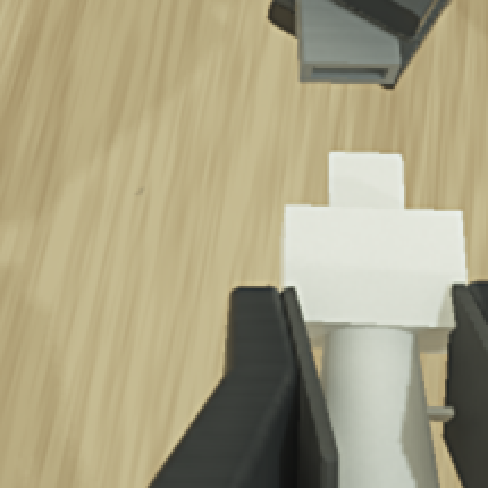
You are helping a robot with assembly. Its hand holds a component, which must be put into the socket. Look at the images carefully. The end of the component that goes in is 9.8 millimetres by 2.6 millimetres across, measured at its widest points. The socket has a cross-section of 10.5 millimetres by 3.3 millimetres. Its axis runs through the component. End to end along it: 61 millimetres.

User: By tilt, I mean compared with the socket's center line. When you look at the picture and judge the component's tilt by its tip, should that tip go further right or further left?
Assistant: The tip should go further left.
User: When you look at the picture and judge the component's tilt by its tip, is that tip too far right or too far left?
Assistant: The tip is too far right.
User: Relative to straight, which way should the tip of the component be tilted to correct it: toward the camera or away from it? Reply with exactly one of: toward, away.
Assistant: away
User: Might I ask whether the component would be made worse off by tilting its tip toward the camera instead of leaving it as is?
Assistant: Yes
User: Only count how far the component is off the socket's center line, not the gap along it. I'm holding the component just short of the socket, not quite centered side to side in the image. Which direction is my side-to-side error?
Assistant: Rightward.
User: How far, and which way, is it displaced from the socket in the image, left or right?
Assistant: 1 mm right
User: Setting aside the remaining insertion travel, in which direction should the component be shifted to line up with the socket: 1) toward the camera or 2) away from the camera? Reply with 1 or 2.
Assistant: 1
